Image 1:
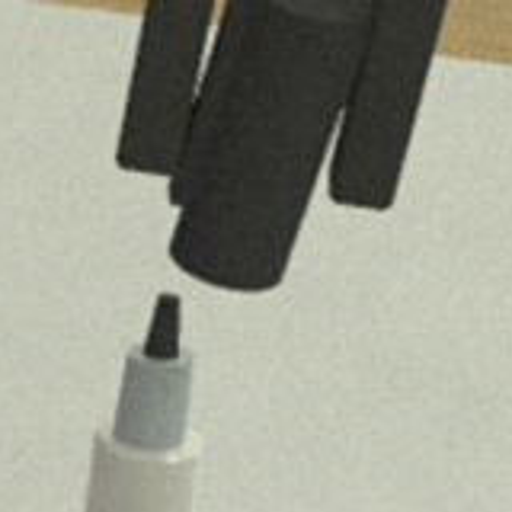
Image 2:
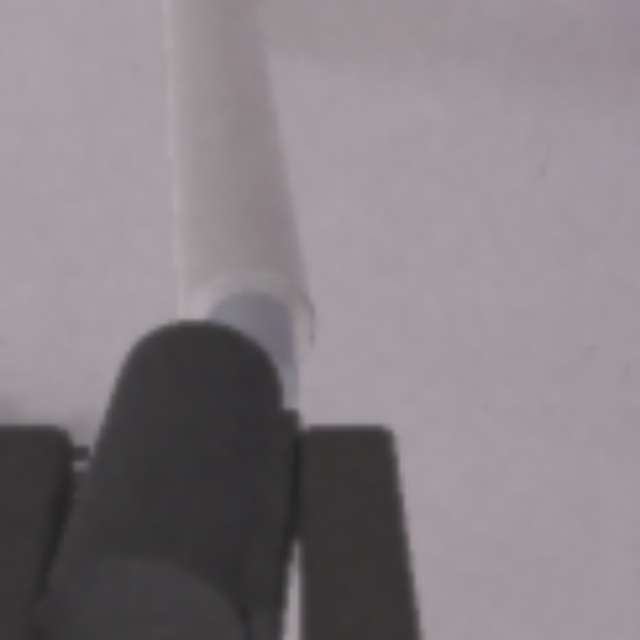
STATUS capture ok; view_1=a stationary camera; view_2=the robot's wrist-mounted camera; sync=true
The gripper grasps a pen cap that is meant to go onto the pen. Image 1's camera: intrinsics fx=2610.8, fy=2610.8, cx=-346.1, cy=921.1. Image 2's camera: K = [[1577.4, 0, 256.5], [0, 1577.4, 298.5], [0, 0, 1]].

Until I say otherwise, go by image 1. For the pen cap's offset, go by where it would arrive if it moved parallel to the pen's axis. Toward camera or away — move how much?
13.2 mm away from the camera.
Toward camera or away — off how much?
13.2 mm toward the camera.
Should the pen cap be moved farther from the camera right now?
Yes
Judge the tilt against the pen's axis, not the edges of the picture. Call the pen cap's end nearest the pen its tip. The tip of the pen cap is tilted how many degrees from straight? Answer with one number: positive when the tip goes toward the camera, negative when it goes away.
-4°
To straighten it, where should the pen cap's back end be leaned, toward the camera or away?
It should be leaned away from the camera.
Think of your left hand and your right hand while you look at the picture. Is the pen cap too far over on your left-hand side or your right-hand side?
It's too far over on the right-hand side.
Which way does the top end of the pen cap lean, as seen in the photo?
Right
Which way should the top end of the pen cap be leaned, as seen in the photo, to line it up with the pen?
Left
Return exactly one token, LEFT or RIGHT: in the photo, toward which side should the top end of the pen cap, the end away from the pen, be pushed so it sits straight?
LEFT
